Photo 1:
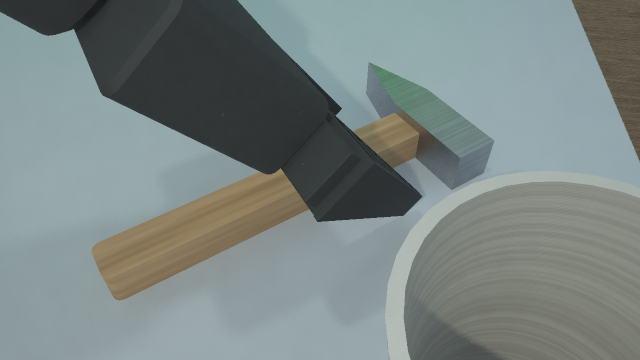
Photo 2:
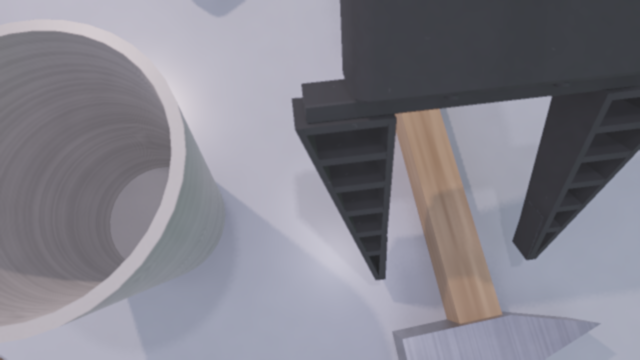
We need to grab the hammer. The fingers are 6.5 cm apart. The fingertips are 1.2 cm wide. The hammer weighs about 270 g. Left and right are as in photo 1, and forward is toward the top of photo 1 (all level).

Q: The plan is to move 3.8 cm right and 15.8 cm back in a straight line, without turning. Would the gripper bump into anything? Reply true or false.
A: true
